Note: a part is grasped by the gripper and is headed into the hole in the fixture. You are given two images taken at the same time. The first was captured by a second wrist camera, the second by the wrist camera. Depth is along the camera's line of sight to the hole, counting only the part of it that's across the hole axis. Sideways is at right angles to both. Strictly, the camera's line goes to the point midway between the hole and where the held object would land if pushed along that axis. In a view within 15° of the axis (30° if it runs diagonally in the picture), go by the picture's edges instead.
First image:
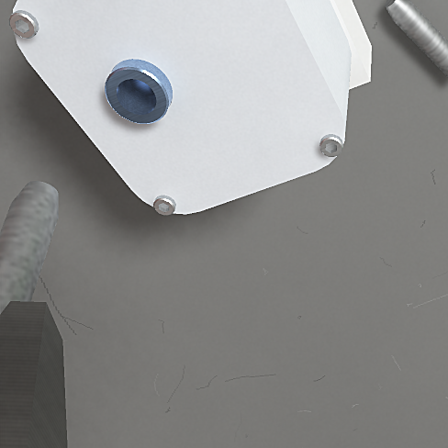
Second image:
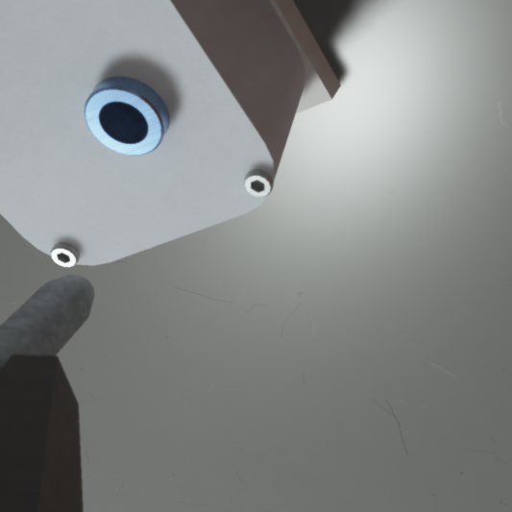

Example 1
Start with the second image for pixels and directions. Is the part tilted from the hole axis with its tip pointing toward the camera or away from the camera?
Away
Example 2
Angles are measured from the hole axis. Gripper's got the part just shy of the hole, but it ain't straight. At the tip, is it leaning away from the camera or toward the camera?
Away
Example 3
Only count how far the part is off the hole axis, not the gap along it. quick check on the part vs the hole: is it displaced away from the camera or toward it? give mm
away from the camera, 0.6 mm
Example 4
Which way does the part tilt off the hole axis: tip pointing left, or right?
Right
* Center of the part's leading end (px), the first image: (42, 190)
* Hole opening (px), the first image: (136, 97)
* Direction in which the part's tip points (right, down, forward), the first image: [0.04, -0.87, 0.50]
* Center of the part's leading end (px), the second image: (76, 290)
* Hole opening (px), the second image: (123, 123)
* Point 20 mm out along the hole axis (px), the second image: (84, 188)
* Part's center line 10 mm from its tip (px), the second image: (46, 321)
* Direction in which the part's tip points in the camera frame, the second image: [0.00, -0.46, 0.89]
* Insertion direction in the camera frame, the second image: [0.02, -0.69, 0.72]
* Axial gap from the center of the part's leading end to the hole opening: 40.0 mm
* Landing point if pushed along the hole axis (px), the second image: (154, 143)
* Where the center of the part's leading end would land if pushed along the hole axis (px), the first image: (111, 79)
